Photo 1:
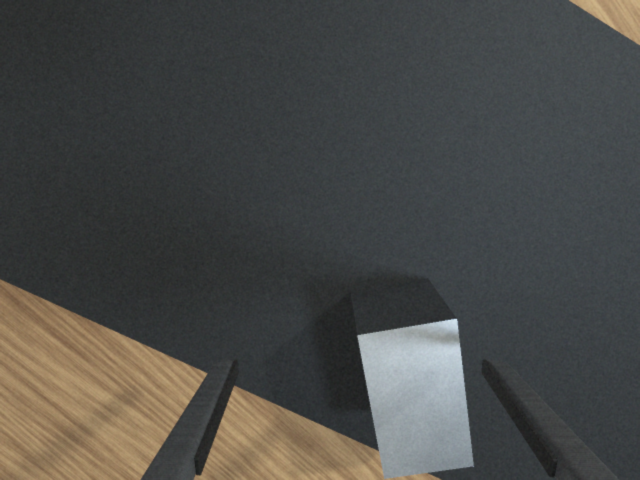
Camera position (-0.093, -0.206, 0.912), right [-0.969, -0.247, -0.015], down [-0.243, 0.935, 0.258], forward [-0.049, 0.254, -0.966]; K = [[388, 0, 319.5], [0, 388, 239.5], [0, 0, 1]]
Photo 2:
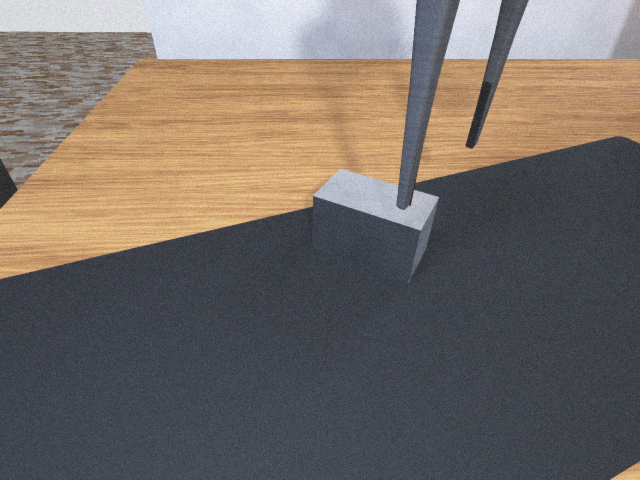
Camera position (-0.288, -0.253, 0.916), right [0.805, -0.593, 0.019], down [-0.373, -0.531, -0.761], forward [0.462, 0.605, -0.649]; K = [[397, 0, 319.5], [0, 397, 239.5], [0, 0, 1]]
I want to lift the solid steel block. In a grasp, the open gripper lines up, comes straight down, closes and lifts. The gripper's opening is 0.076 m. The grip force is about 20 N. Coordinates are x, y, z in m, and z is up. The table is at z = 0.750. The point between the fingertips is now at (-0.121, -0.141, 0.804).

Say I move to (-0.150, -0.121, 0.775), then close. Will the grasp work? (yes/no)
yes

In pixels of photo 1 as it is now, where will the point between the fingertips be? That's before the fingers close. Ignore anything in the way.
(408, 383)

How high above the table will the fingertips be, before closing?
0.025 m

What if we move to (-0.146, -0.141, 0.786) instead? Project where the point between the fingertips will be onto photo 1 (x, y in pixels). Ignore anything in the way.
(423, 352)

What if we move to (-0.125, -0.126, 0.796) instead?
(357, 394)

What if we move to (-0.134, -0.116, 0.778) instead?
(370, 389)

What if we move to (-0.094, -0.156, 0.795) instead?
(289, 293)

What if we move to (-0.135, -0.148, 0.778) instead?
(395, 319)

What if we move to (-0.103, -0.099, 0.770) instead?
(285, 394)
